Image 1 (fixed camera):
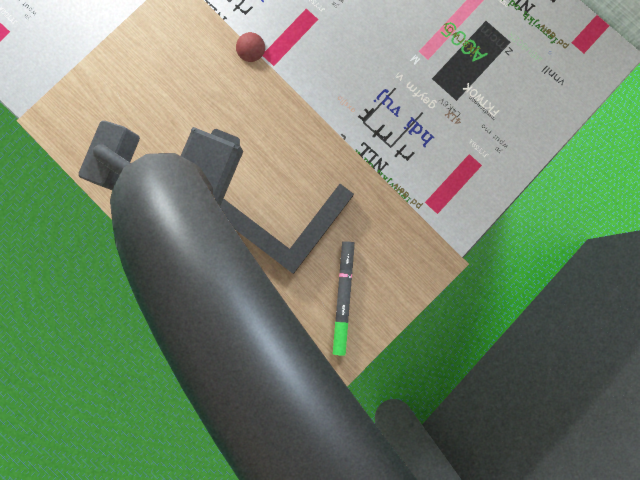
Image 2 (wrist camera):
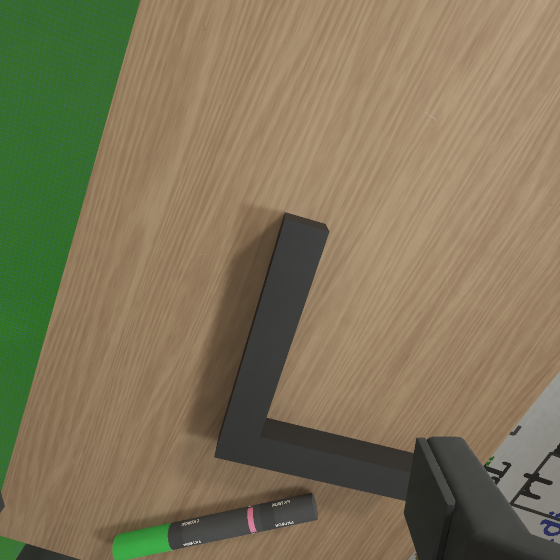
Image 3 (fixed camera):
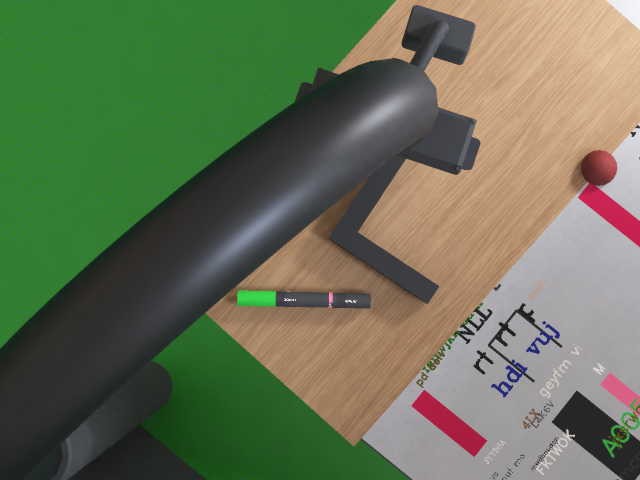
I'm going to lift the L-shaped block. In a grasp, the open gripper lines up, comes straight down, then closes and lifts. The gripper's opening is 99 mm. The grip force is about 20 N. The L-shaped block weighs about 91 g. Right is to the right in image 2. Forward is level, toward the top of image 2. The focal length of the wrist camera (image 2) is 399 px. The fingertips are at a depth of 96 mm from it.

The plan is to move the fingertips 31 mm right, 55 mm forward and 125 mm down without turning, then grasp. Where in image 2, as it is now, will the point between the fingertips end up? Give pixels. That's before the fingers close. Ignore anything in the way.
(305, 180)

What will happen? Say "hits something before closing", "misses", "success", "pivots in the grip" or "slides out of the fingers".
misses
